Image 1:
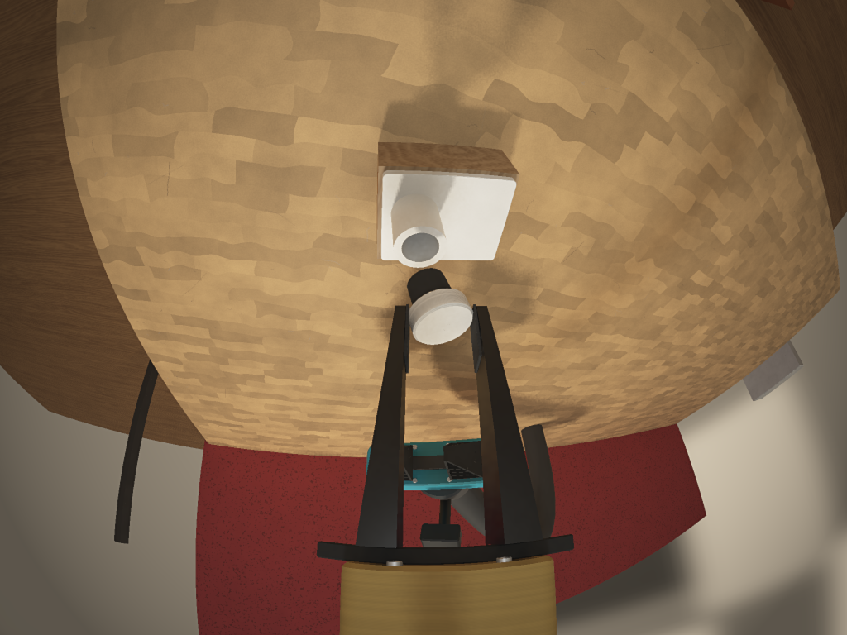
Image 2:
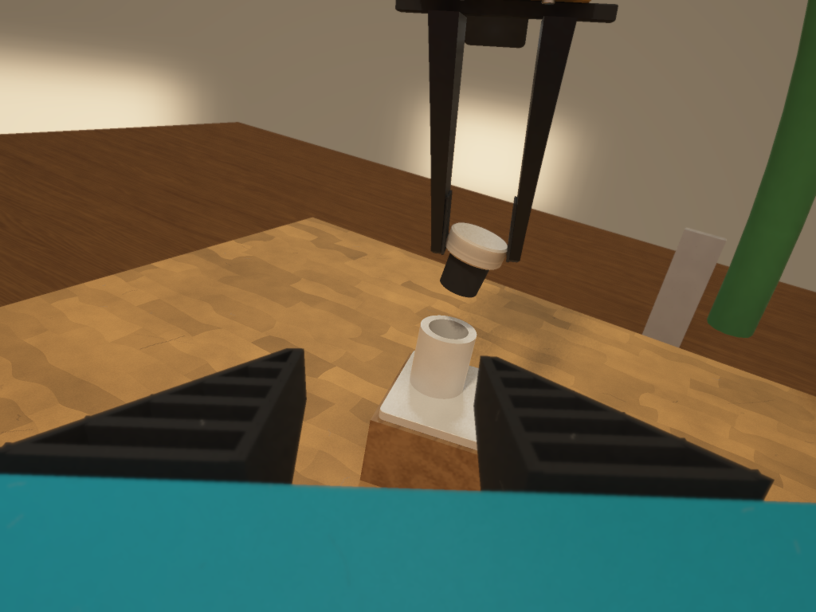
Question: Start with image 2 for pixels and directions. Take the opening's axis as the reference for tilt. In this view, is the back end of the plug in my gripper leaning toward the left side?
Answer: No
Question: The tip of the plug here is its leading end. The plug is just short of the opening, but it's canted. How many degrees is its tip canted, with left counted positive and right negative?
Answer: +10°
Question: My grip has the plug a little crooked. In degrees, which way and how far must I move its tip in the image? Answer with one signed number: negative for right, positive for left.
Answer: -10°
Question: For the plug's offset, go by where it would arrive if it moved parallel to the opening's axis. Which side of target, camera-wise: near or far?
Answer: Near.
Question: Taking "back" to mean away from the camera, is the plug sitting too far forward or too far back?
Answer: too far forward
